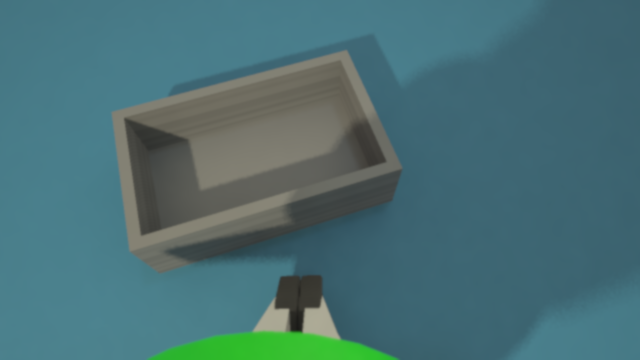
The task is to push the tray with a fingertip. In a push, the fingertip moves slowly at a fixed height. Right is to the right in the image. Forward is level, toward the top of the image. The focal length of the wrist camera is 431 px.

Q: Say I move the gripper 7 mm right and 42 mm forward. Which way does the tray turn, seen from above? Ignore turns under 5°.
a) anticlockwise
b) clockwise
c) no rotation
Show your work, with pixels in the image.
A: The push goes from (301, 297) to (321, 185).
In the image, it goes mostly up.
The center of mass is at (257, 162). Projected to the push's height, it's at (259, 167).
The push's line passes right of the center of mass.
Pushing up, right of the center of mass, turns it counterclockwise.
Answer: a

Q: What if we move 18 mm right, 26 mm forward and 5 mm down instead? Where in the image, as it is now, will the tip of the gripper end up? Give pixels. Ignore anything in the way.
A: (351, 230)

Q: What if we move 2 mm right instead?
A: (308, 297)

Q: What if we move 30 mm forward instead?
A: (303, 217)

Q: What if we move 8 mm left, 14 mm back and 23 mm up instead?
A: (267, 330)
